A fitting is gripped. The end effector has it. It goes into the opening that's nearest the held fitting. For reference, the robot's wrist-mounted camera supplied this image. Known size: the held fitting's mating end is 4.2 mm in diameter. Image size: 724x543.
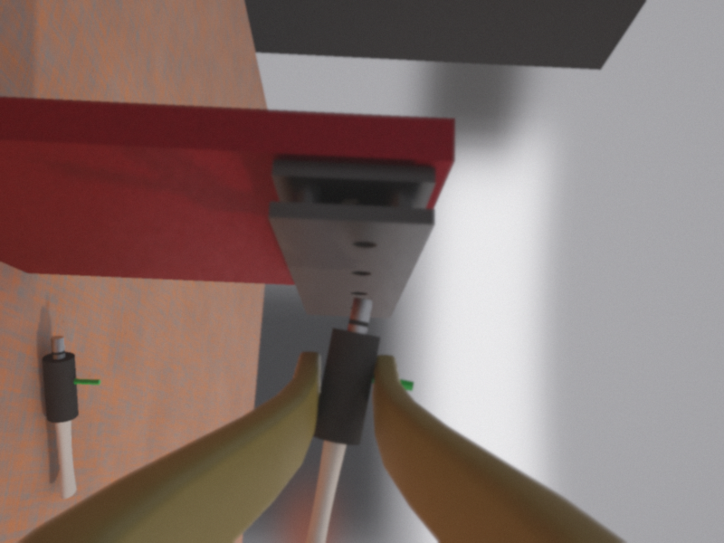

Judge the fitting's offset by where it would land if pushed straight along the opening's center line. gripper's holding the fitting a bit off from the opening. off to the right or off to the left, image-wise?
to the right
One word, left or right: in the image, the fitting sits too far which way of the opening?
right
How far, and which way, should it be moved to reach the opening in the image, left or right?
1 mm left
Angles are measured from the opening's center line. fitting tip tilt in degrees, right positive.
9
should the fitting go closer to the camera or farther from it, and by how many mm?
farther from the camera, 3 mm
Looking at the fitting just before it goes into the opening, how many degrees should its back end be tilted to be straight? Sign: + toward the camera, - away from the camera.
+7°
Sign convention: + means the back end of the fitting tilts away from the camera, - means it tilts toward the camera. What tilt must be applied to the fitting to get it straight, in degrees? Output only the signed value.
-7
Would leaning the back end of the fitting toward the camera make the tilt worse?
No
